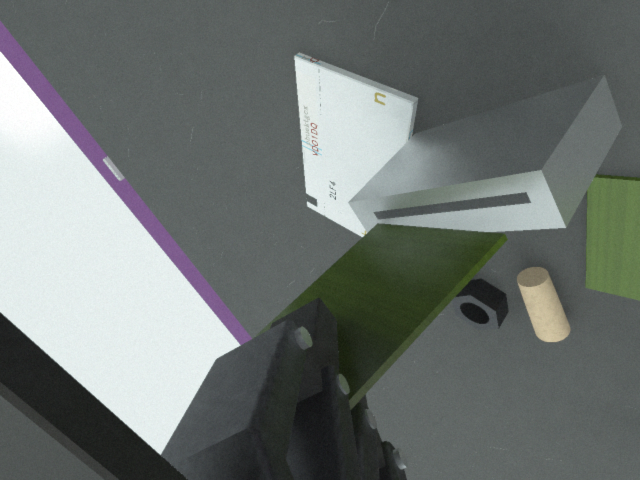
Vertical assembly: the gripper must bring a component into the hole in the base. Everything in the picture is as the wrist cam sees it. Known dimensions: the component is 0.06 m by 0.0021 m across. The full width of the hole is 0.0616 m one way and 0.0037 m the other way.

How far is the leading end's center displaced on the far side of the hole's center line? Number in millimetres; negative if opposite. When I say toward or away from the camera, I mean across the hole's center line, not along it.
+2
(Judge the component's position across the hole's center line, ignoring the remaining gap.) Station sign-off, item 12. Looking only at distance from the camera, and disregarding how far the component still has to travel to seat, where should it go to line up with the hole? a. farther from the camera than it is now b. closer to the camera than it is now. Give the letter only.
b
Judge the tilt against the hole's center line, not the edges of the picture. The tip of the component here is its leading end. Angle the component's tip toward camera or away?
away
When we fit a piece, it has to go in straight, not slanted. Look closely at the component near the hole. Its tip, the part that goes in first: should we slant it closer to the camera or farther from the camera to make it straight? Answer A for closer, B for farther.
B
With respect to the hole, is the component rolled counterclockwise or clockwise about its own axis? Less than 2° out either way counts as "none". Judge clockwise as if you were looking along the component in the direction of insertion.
none
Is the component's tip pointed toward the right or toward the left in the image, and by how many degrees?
Toward the right, 6°
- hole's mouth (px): (438, 208)
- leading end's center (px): (431, 229)
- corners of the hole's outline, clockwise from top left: (373, 212), (526, 192), (531, 202), (377, 219)
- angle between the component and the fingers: 58°
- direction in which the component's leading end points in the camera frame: [0.71, -0.63, 0.30]
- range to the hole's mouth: 15.0 cm
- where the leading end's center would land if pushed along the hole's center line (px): (441, 216)
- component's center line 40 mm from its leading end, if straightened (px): (362, 316)
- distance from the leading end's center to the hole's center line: 3 mm
